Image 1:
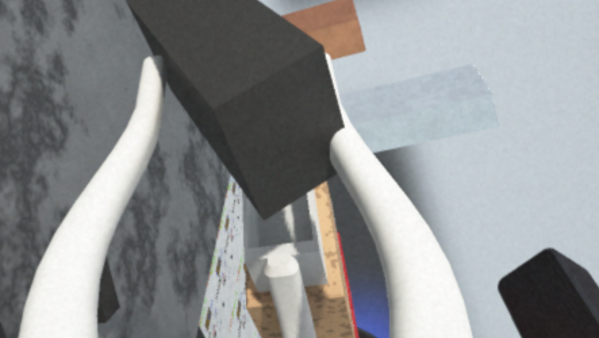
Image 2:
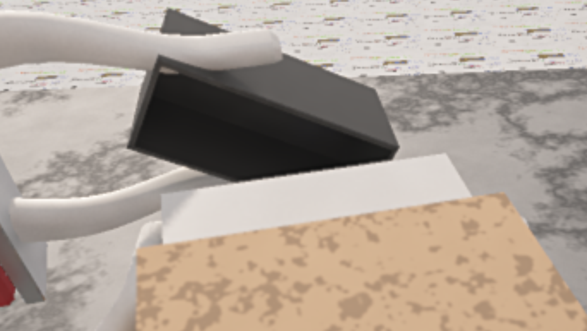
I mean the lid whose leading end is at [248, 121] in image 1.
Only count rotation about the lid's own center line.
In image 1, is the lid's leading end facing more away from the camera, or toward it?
Away
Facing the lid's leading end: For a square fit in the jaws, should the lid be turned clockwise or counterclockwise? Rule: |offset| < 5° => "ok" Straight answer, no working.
Counterclockwise
